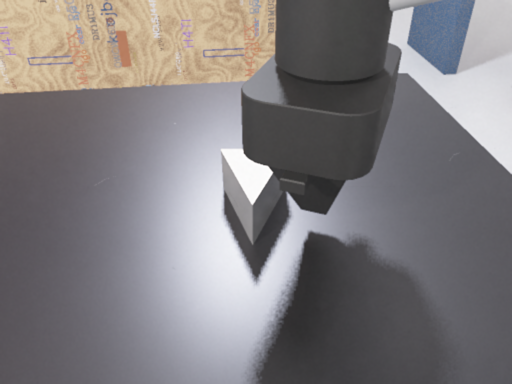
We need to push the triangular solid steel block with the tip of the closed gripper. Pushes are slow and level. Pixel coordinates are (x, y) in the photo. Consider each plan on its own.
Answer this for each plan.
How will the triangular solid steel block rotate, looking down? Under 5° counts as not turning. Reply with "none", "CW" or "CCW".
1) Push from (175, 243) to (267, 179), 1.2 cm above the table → CCW
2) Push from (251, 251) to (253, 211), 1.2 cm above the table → none
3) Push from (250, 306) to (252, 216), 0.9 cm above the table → none
